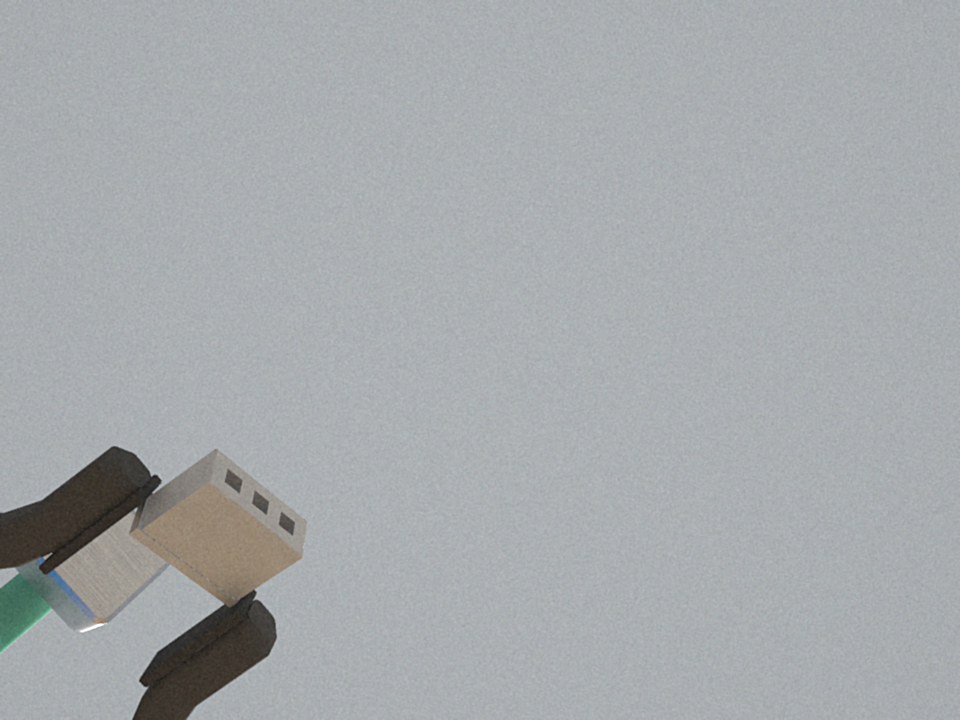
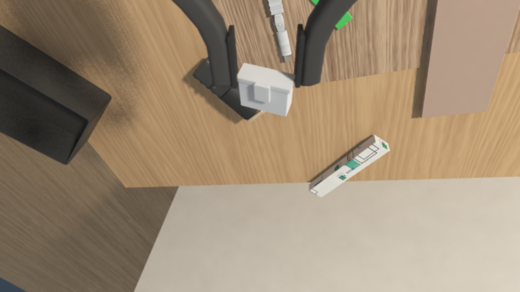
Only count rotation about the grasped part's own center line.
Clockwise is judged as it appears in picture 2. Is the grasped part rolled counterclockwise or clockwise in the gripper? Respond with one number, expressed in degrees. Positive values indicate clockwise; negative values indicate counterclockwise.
19
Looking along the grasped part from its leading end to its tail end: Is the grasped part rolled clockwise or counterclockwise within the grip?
Counterclockwise
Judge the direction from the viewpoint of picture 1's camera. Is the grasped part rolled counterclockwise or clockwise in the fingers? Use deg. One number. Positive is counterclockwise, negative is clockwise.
19
